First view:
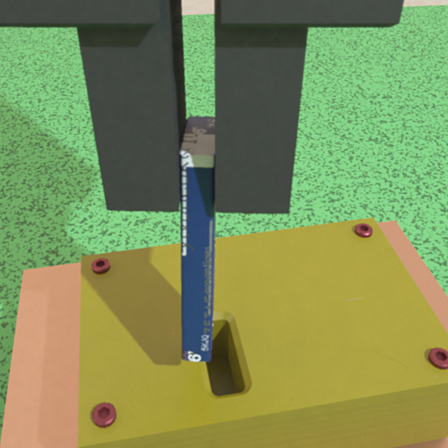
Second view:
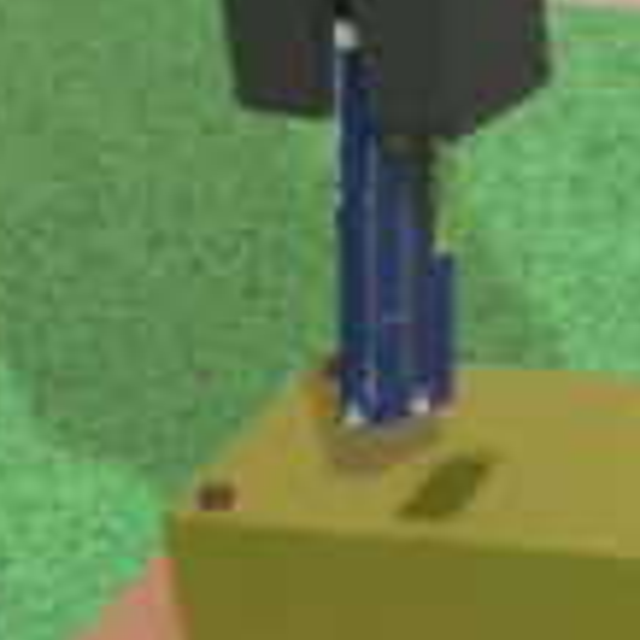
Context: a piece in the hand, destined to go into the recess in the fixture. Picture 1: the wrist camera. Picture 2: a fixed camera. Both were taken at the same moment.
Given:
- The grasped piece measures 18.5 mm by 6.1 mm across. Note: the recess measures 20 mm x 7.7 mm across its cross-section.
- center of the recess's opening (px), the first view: [220, 351]
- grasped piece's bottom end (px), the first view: [198, 330]
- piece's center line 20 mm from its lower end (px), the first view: [199, 254]
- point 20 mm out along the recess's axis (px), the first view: [220, 294]
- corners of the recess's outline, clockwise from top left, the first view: [197, 319], [228, 314], [247, 388], [212, 393]
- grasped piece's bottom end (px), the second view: [397, 410]
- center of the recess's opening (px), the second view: [443, 481]
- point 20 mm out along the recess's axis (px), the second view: [425, 331]
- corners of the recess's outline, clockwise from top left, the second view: [442, 447], [497, 451], [444, 516], [387, 512]
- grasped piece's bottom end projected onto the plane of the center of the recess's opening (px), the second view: [407, 478]
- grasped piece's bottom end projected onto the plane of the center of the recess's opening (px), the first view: [199, 355]
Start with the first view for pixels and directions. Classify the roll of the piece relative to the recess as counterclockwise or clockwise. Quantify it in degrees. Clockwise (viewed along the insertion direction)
12° clockwise
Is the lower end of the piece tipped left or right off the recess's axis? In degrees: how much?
2° left
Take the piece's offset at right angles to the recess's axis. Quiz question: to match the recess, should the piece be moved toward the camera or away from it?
Away from it
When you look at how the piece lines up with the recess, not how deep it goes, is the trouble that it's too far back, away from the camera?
No
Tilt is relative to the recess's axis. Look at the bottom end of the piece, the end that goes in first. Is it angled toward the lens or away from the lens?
toward
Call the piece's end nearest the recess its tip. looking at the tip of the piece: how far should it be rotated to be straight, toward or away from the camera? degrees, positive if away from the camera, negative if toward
+11°
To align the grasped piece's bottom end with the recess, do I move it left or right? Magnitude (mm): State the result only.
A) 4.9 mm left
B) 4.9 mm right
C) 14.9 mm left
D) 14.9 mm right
B
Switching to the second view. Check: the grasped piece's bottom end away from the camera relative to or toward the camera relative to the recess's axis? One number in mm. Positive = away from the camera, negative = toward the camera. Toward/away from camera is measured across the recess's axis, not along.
1.9
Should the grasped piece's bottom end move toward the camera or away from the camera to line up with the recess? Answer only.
toward
